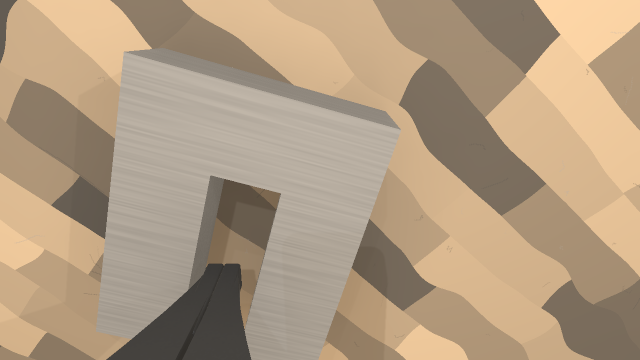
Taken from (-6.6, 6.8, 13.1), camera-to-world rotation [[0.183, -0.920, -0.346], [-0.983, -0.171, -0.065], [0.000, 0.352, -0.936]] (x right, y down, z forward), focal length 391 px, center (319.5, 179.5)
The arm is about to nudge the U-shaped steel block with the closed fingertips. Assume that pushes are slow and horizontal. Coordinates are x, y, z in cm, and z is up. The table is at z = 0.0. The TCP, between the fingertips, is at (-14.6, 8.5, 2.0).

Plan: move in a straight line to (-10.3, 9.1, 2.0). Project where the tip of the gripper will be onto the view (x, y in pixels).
(219, 147)

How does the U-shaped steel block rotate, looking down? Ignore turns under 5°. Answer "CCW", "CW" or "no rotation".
no rotation

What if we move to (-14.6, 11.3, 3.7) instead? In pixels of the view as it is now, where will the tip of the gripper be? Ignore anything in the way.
(113, 293)

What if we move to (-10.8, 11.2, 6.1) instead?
(60, 214)

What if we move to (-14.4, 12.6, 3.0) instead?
(80, 269)
